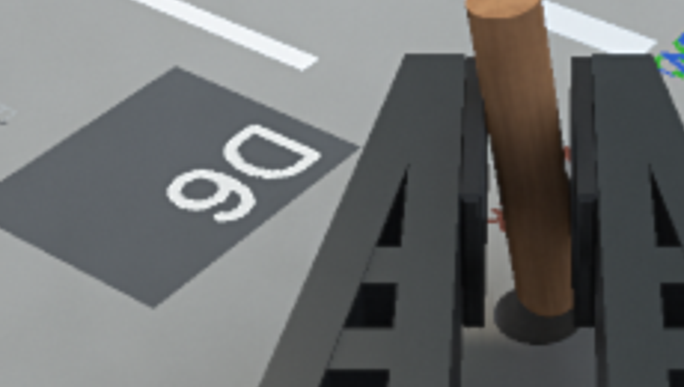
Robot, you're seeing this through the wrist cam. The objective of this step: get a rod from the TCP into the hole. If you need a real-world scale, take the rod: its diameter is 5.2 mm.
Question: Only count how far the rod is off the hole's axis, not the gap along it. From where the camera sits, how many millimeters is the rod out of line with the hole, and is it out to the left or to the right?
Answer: 1.1 mm, to the right
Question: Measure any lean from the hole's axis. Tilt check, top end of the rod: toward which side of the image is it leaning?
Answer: Left
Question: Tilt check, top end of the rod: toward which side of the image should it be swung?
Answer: Right
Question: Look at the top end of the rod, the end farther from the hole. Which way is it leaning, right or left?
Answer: Left
